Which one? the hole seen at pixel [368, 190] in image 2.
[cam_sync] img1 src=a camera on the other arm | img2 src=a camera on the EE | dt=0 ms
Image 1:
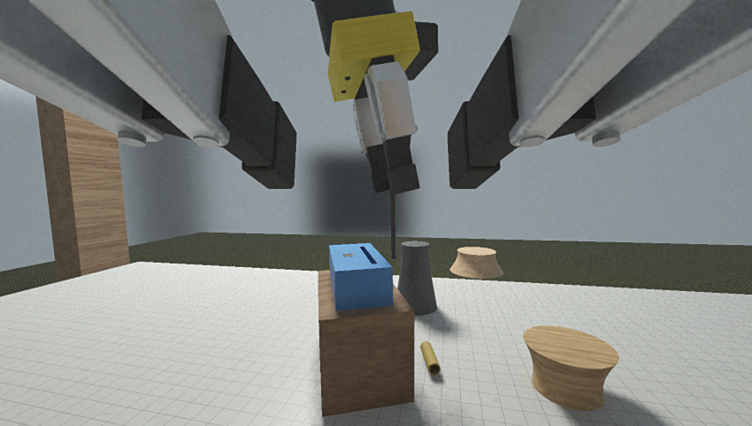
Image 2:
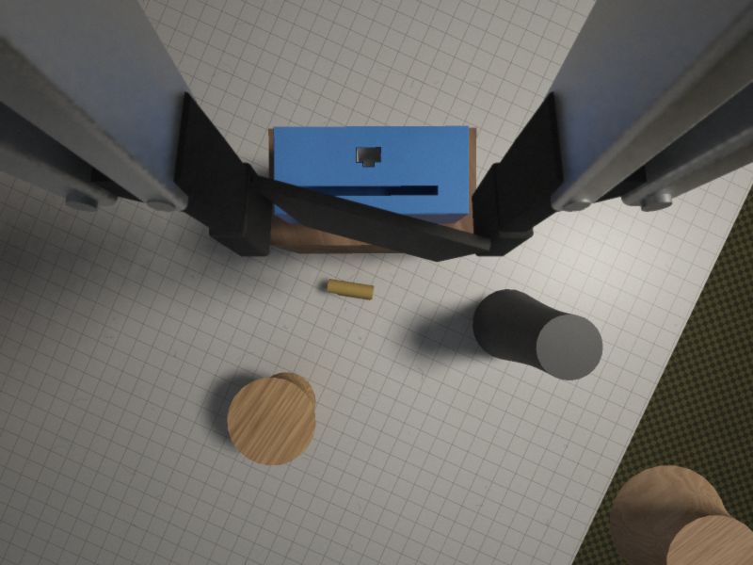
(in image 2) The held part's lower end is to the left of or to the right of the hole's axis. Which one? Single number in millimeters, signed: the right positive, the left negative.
1.7
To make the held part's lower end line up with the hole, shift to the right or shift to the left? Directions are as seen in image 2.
Left
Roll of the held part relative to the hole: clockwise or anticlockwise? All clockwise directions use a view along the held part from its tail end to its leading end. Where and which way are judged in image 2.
Clockwise
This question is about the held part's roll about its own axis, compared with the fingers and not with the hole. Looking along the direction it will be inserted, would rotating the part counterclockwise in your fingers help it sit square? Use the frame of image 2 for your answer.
Yes
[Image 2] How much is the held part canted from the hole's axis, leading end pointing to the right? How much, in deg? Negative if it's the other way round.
-1
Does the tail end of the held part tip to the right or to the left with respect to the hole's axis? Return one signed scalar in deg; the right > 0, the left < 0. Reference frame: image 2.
1
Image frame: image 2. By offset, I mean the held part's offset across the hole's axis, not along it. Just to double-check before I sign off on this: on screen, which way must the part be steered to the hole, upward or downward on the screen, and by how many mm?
Upward, 25.1 mm
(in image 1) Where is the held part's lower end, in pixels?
[393, 251]
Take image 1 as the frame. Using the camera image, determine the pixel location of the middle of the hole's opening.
[367, 254]
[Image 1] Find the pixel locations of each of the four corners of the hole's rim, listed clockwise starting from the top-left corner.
[359, 246], [364, 246], [377, 263], [371, 264]
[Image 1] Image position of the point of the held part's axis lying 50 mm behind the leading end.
[393, 196]
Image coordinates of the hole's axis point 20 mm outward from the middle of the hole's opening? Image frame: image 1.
[366, 232]
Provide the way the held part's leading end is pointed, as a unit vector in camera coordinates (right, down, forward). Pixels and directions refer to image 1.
[0.02, 1.00, 0.07]
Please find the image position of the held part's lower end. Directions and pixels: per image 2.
[371, 241]
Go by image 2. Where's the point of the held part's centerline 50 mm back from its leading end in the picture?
[372, 225]
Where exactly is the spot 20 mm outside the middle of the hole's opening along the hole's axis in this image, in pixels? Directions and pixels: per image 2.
[367, 178]
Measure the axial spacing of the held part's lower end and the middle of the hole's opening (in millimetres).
1.0 mm
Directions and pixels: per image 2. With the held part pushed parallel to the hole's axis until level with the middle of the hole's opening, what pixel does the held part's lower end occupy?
[371, 241]
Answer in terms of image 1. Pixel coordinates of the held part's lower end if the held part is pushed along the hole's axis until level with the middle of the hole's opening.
[394, 252]
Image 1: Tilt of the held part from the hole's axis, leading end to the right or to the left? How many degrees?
0°
